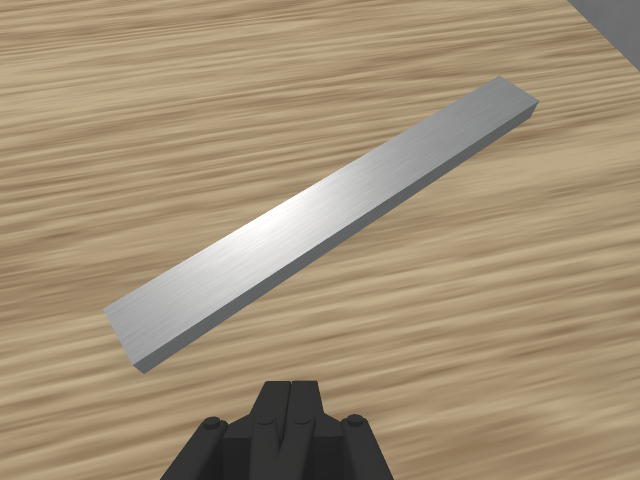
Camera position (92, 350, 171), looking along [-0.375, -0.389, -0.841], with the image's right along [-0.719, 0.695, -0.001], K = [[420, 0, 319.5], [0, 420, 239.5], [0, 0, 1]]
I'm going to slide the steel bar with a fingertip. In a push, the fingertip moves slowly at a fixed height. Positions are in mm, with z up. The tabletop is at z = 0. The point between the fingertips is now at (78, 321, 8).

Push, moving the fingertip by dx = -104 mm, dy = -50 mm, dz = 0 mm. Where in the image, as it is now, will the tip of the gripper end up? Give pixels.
(379, 183)

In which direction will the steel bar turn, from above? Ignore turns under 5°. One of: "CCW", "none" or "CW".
none
